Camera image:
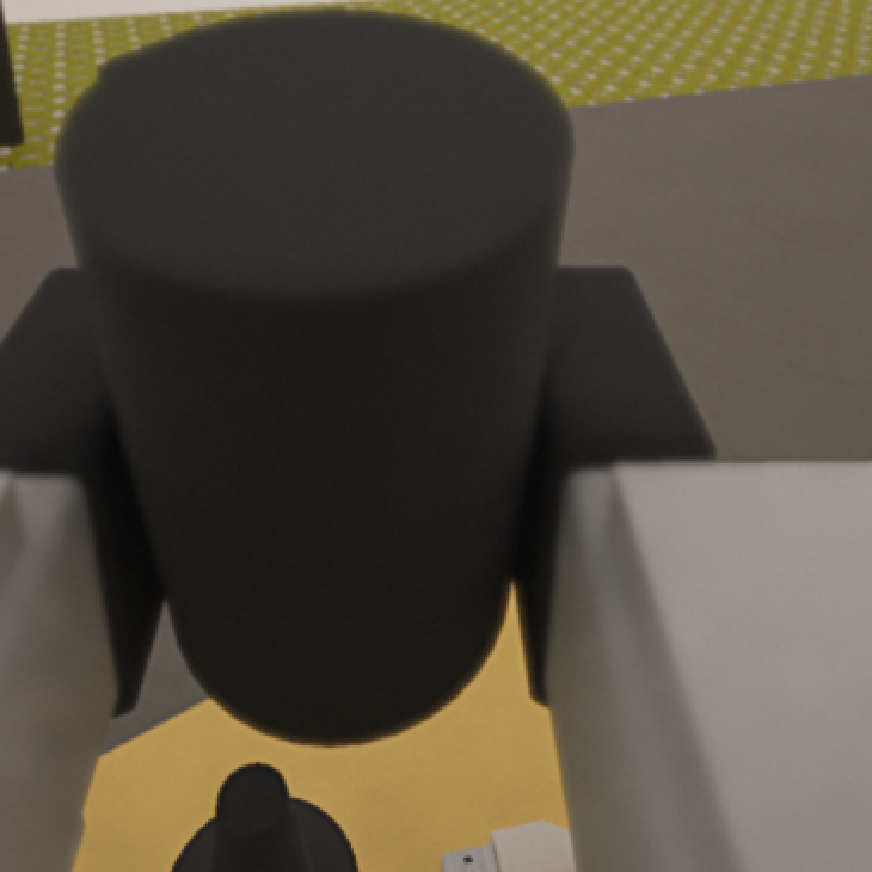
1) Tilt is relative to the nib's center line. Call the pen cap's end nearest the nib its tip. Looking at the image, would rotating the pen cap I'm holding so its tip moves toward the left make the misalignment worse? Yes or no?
No

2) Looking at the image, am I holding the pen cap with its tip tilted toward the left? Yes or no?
No

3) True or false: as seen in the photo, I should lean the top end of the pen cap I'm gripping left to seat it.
False

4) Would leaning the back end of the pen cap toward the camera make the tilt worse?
Yes

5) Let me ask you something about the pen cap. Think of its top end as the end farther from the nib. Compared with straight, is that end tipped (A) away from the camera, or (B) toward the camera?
B

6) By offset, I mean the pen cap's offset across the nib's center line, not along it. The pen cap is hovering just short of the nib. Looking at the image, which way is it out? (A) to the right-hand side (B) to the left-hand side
A
